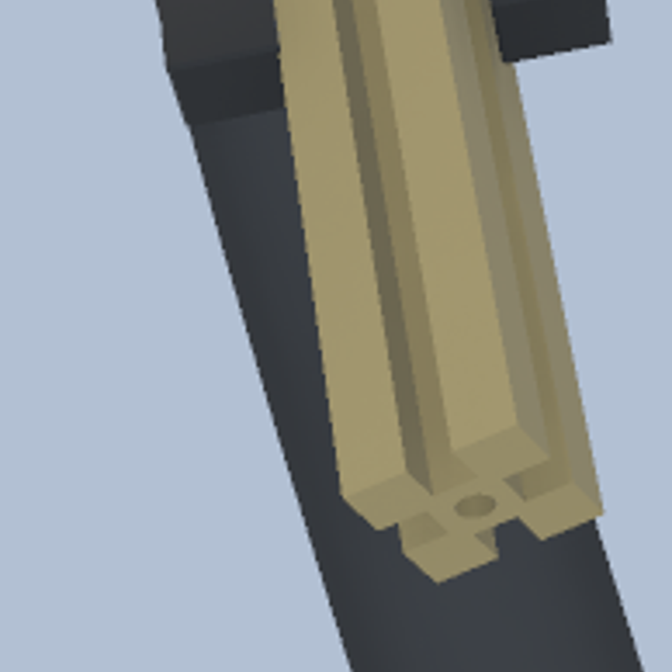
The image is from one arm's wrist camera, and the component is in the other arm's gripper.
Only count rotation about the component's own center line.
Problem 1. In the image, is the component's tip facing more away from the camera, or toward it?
toward
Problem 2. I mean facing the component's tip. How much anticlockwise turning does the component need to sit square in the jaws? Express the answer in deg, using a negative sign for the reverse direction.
-20
